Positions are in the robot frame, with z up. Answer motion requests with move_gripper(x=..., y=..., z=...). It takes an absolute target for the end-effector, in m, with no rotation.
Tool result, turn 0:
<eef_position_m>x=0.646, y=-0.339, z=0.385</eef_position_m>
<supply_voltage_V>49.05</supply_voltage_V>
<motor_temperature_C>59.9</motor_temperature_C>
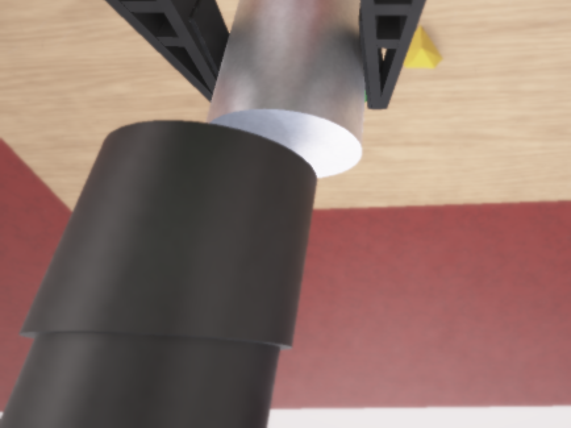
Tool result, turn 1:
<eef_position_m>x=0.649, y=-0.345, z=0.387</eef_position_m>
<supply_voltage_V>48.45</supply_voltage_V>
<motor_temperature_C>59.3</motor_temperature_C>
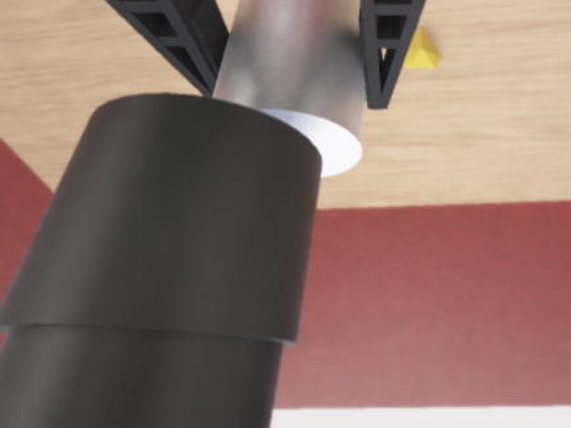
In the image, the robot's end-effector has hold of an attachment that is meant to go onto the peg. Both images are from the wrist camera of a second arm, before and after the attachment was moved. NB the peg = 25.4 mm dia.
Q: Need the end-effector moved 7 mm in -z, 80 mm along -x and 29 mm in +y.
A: move_gripper(x=0.569, y=-0.316, z=0.380)

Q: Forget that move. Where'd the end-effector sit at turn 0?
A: x=0.646, y=-0.339, z=0.385
